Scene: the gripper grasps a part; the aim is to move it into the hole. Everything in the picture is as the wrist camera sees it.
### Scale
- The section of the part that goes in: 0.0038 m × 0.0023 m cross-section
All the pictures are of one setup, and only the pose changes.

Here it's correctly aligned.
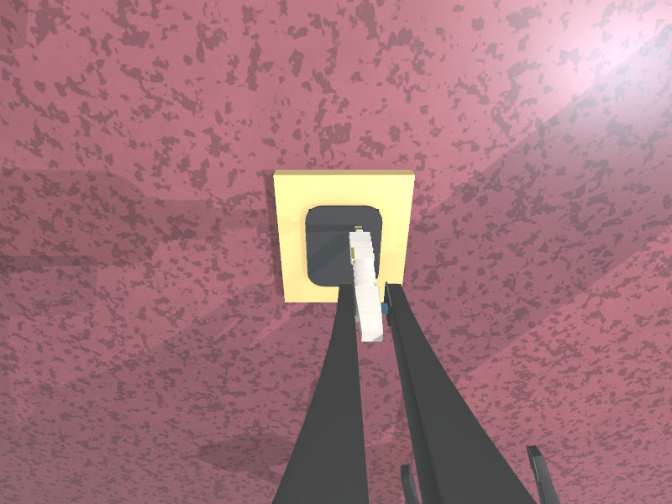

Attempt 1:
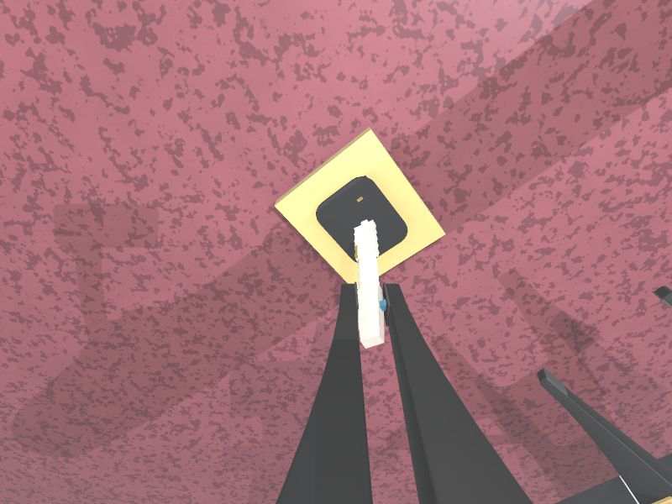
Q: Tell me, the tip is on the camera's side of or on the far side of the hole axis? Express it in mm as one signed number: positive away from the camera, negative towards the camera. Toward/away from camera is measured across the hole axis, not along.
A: 0.8
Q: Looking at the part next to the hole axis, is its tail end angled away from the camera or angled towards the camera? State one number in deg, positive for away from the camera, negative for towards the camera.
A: 5
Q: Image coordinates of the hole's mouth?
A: x=360, y=199
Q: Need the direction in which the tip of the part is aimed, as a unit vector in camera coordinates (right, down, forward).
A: [0.03, -0.59, 0.81]
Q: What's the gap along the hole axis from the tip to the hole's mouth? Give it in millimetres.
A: 30.1 mm
